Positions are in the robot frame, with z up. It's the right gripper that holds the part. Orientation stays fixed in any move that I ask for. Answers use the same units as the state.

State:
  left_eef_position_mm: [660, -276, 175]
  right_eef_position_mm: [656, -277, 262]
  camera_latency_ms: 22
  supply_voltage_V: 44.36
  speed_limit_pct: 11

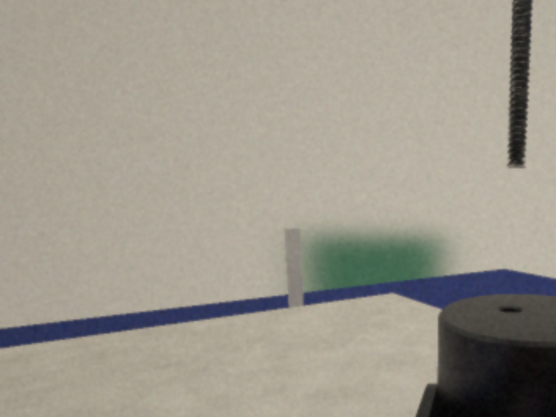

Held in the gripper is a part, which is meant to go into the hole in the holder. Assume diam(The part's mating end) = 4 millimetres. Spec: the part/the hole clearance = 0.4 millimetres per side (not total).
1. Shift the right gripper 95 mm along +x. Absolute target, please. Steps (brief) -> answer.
Now at [656, -277, 262]
Move by [95, 0, 0]
x: 656 + 95 = 751
y: -277 + 0 = -277
z: 262 + 0 = 262
Final answer: [751, -277, 262]
